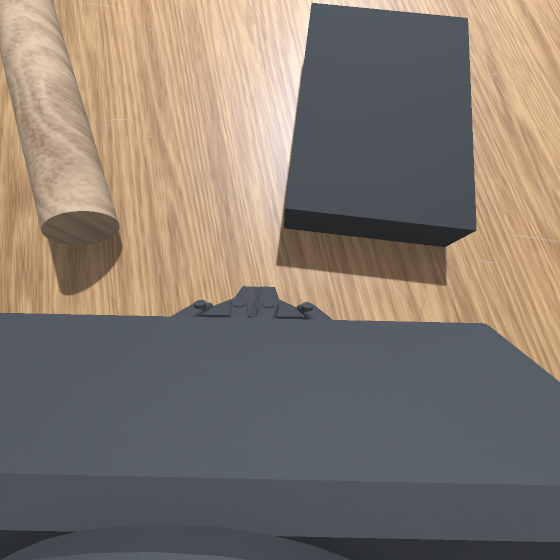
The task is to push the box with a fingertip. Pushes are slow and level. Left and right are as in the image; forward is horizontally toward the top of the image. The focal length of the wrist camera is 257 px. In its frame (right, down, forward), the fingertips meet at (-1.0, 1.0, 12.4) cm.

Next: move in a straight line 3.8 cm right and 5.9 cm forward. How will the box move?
It slides along with almost no turn.

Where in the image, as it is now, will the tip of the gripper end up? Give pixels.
(332, 189)

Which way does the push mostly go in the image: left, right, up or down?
up

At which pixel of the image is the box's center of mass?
(376, 122)

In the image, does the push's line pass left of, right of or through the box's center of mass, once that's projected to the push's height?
Through it
